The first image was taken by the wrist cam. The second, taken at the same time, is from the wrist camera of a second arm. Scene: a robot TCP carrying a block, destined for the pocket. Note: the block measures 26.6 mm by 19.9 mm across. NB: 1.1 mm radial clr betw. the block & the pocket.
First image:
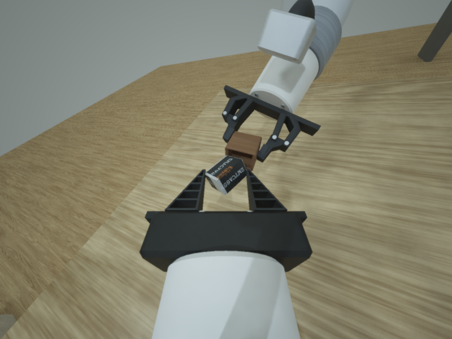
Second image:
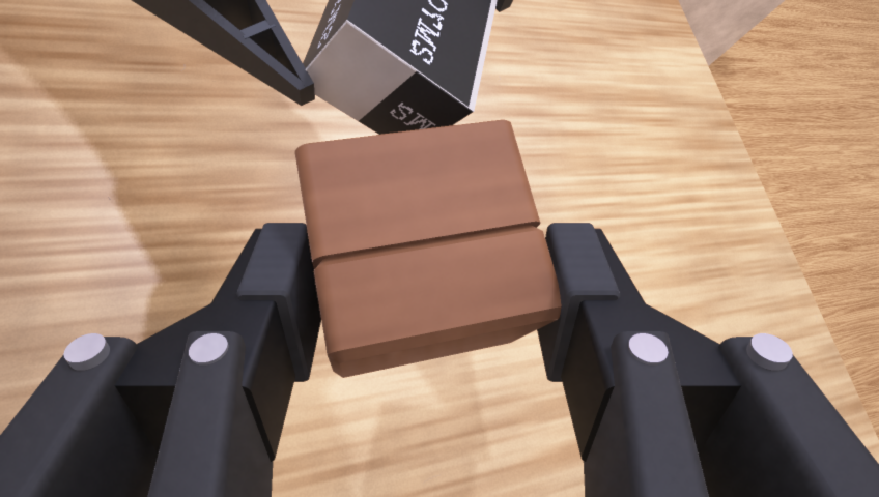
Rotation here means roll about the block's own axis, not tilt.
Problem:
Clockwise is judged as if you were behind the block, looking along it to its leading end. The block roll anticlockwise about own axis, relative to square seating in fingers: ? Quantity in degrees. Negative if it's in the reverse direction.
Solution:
35

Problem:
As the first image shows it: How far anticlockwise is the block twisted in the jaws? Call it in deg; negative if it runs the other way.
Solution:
35

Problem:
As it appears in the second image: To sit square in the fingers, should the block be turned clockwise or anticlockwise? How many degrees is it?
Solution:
35° anticlockwise
